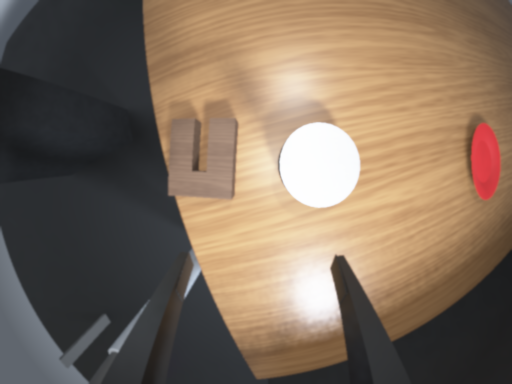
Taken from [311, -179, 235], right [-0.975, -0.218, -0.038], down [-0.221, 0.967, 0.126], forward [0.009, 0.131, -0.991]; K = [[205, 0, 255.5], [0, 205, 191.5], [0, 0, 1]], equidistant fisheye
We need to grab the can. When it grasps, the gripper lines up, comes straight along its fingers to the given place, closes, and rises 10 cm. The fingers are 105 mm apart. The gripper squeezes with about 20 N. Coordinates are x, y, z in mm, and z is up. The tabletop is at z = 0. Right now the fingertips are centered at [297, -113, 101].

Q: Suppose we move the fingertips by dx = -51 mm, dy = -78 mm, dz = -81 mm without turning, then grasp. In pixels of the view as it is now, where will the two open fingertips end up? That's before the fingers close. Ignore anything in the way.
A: [276, 168] and [366, 172]

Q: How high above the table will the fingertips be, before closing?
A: 20 mm

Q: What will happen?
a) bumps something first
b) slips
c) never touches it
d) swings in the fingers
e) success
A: e

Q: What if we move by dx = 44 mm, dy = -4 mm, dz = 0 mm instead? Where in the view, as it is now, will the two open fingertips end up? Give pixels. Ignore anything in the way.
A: [142, 237] and [277, 246]

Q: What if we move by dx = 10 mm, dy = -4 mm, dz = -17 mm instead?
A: [187, 242] and [316, 246]
